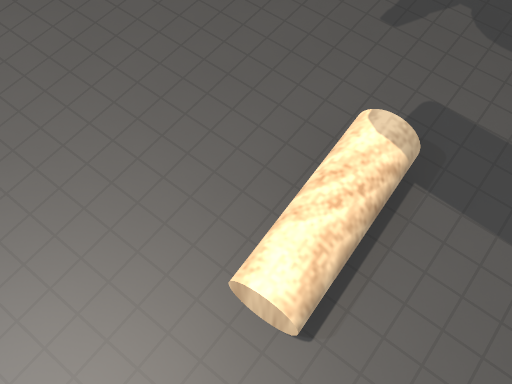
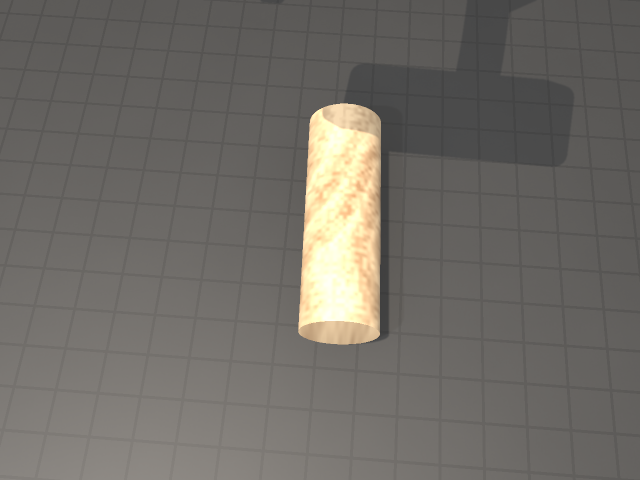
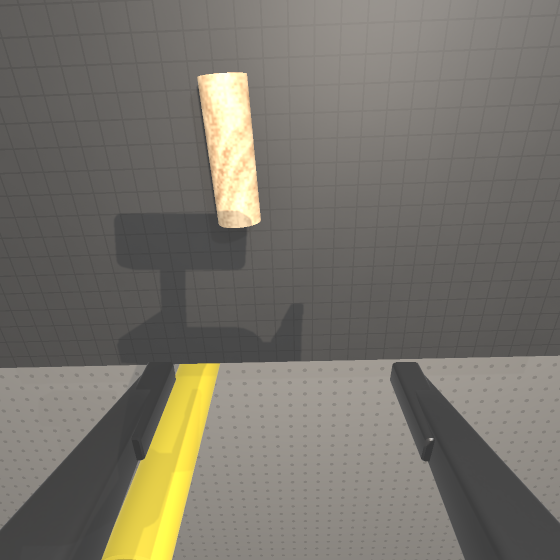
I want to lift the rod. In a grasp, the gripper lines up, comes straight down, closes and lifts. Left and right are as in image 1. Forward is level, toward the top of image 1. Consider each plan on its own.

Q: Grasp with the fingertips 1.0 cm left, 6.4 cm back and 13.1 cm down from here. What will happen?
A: The fingers miss it, and close on air.

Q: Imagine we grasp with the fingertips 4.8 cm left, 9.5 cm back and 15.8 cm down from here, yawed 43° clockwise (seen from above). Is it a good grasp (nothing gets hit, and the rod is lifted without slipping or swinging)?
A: No

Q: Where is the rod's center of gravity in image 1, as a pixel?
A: (330, 214)

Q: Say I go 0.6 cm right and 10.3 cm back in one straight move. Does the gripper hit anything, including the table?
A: No.

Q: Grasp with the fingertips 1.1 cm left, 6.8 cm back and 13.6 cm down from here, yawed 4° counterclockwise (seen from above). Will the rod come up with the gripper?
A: No
